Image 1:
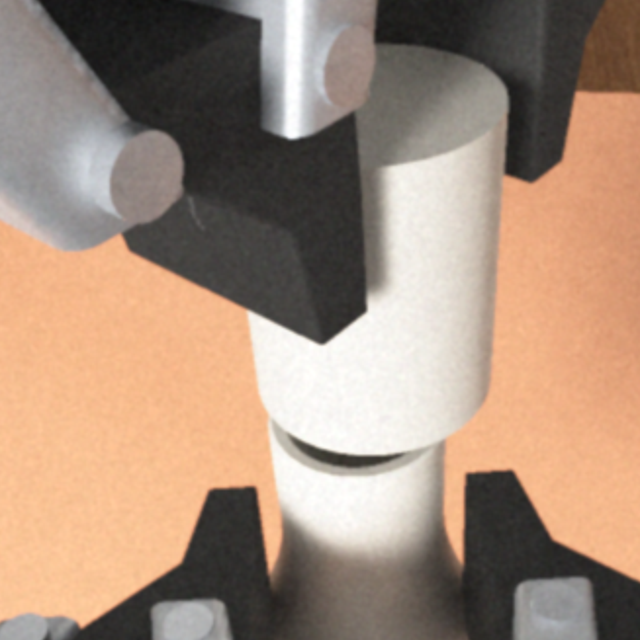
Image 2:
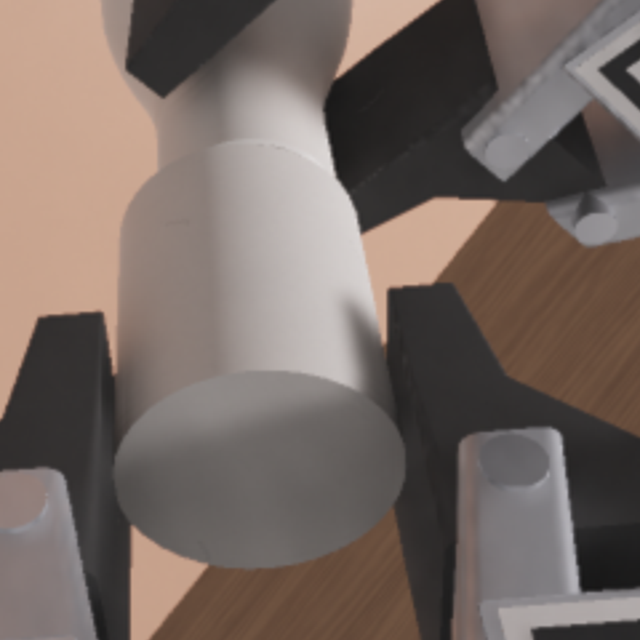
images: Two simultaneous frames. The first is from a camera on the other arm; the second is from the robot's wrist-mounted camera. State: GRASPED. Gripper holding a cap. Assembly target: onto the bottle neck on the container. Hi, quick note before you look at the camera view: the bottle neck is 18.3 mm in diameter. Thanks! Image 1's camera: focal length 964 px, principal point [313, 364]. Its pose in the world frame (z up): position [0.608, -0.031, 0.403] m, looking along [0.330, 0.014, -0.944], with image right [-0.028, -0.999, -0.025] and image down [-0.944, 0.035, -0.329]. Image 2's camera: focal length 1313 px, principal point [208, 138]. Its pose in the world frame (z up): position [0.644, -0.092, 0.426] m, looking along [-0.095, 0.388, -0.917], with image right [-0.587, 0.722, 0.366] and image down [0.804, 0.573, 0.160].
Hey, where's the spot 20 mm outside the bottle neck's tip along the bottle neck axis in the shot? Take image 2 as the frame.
[264, 356]
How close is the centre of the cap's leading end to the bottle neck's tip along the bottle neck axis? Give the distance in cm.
0.53 cm
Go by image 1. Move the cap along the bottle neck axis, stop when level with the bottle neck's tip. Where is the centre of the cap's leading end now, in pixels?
[375, 413]
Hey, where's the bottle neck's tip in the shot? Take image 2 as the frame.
[249, 216]
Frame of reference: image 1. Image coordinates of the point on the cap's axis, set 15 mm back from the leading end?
[368, 247]
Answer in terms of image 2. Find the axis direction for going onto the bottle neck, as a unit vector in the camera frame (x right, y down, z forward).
[-0.04, -0.57, 0.82]
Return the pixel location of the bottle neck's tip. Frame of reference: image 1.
[356, 415]
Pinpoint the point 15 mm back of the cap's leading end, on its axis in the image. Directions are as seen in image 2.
[248, 349]
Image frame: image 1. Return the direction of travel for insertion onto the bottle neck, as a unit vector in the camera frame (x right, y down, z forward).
[0.07, 0.76, 0.64]
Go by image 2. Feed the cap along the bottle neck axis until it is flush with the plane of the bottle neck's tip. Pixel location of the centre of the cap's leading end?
[235, 205]
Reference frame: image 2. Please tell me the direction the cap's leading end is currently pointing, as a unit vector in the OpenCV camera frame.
[-0.04, -0.57, 0.82]
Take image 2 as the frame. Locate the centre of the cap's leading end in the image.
[238, 239]
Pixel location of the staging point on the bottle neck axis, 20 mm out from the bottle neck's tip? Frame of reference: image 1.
[347, 252]
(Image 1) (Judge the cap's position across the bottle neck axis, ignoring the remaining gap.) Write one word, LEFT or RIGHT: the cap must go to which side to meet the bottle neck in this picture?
LEFT
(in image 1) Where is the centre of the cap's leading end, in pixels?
[373, 374]
